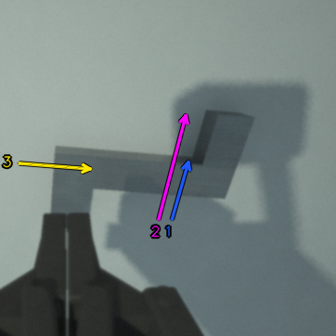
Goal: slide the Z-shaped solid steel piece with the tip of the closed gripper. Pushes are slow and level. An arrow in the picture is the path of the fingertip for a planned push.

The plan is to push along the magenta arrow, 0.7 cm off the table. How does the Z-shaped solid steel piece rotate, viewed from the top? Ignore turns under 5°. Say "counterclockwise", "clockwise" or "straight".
counterclockwise
